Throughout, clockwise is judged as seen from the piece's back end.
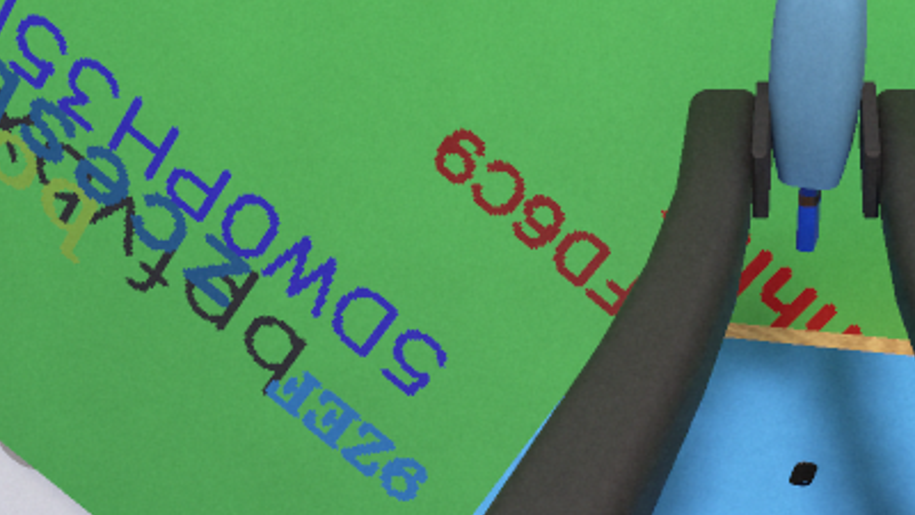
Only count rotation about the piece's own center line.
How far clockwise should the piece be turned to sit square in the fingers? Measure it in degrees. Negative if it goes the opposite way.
-11
